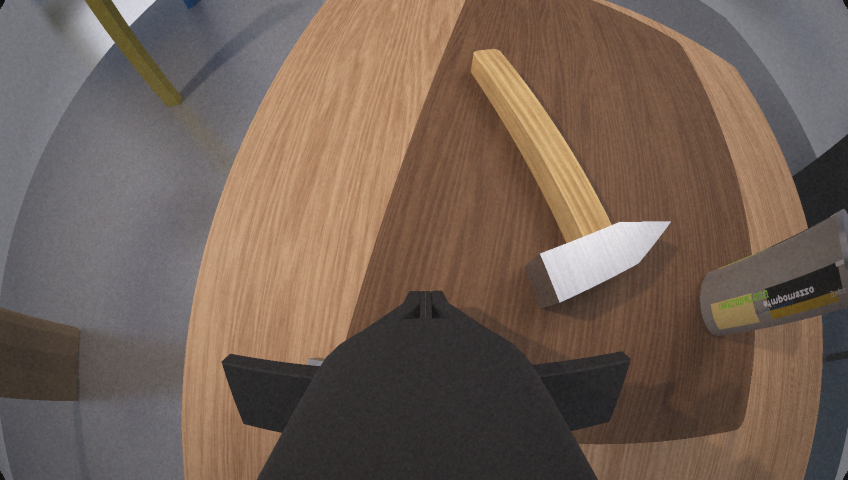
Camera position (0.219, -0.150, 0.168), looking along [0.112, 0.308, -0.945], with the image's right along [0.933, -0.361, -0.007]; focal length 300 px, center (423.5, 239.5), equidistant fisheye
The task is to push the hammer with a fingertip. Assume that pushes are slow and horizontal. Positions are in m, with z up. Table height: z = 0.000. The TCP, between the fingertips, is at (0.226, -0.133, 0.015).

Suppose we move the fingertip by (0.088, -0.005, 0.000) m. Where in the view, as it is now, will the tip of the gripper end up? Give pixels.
(570, 250)

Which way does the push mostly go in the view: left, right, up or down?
right

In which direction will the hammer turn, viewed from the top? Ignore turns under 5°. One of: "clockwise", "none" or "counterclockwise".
none

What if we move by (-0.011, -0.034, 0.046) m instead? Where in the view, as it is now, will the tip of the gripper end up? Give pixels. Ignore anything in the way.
(430, 385)

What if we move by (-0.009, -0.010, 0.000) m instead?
(416, 327)
